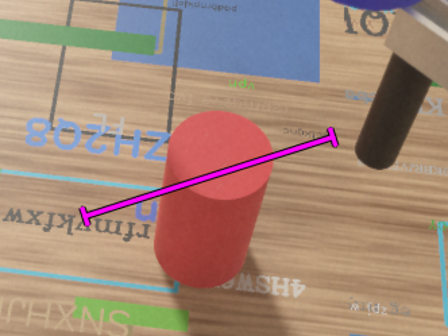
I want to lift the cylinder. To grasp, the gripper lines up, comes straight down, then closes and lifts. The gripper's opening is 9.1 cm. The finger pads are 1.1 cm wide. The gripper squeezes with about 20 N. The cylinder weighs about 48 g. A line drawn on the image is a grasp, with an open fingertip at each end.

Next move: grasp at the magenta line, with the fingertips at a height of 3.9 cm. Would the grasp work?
Yes.
